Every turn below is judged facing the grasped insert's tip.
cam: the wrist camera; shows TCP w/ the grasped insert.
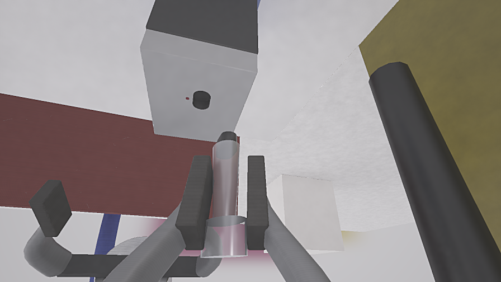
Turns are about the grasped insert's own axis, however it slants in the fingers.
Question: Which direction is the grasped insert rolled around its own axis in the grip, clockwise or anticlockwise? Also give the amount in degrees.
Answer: 23 degrees anticlockwise

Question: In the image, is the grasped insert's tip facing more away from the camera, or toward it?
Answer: Away
